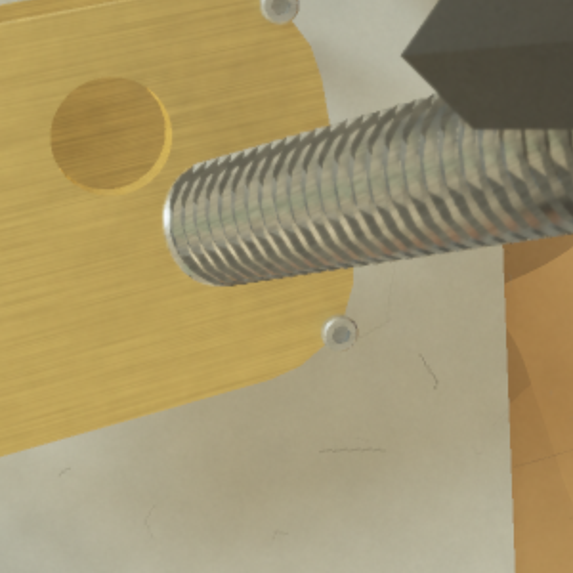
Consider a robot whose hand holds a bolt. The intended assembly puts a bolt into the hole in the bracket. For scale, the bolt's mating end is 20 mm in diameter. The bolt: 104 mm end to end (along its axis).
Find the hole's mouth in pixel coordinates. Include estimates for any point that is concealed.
(112, 136)
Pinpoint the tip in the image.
(214, 224)
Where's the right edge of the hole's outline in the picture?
(171, 134)
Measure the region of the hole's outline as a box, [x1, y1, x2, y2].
[50, 77, 171, 195]
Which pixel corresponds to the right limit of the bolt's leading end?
(262, 222)
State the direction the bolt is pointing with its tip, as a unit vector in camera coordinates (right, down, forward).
[-0.66, 0.16, 0.74]
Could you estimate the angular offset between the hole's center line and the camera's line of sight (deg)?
10.9°
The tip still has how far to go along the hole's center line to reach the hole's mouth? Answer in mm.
Hard to tell when looking along the axis: probably 13 to 37 mm. A side view would help.
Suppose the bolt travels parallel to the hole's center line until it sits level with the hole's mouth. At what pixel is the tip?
(177, 188)
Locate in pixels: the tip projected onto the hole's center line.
(140, 165)
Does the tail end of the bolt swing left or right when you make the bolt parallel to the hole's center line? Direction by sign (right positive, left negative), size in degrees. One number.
-22.6
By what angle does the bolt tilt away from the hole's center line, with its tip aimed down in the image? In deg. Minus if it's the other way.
16.0
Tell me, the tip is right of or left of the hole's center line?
right
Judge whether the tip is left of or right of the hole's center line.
right
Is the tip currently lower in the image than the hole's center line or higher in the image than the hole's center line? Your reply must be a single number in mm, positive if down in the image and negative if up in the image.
9.7
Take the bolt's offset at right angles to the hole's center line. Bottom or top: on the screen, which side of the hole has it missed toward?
bottom
